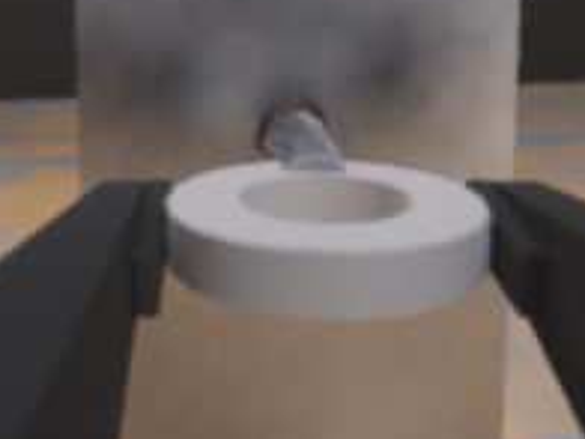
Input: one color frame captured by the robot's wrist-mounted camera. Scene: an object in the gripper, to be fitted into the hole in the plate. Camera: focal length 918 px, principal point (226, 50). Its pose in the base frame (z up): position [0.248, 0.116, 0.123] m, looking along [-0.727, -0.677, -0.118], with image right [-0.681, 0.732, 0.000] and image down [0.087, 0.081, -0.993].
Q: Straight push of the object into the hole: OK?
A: Yes. It's lined up and straight, so slide it straight in.
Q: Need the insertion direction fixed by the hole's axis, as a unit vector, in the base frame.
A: [-0.73, -0.68, 0.00]
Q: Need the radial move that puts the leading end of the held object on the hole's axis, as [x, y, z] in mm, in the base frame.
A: [0.0, 0.0, 0.0]
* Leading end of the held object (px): (296, 144)
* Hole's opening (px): (294, 136)
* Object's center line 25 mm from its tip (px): (313, 193)
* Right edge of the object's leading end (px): (330, 144)
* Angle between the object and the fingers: 4.5°
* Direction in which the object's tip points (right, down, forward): [0.00, -0.12, 0.99]
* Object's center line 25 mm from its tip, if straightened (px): (313, 192)
